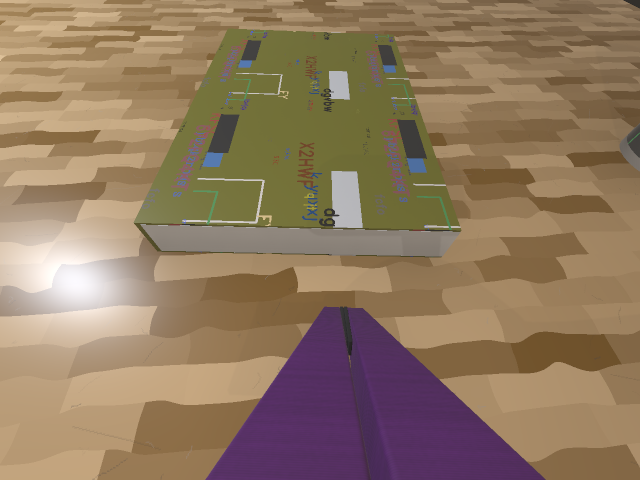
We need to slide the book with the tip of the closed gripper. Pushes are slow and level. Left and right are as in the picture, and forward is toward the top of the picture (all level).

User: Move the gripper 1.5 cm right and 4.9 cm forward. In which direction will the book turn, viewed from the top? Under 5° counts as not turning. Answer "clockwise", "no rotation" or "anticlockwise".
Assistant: anticlockwise
